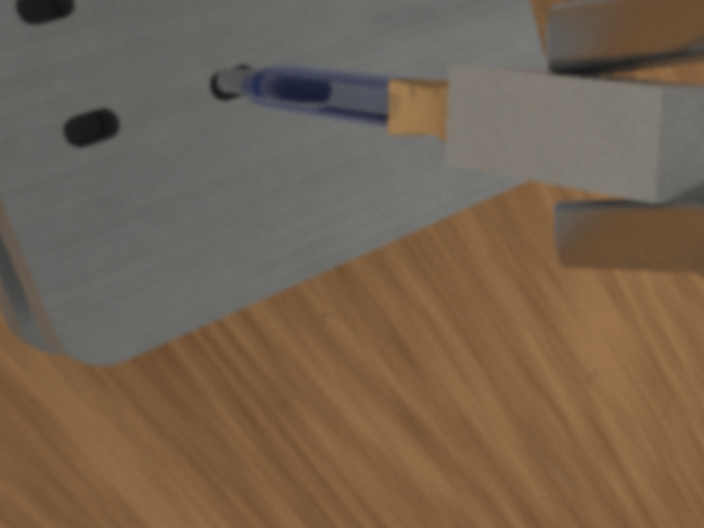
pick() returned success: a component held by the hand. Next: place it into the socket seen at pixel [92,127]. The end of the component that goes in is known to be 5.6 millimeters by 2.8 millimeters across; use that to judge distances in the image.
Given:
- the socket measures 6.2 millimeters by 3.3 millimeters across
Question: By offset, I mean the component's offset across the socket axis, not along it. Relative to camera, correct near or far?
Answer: Near

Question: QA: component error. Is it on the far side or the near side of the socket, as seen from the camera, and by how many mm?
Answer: Far side, 10.7 mm

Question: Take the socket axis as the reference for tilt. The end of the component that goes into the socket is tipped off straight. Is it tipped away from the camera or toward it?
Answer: toward

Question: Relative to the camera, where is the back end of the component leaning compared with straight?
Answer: Away from the camera

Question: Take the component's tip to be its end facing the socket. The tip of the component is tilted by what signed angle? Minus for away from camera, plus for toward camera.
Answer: +2°

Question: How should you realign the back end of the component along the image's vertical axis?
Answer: Tilt it up

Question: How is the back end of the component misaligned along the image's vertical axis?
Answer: Tilted down

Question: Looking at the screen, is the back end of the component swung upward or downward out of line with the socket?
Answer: downward

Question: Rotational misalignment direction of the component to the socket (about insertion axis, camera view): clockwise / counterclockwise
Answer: clockwise

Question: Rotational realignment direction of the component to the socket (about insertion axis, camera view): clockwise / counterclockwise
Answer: counterclockwise

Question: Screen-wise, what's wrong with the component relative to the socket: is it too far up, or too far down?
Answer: It's too far up on the screen.

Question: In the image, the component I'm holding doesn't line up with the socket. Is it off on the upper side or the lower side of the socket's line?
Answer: upper

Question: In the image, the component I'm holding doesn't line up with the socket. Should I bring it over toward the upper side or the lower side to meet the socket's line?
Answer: lower
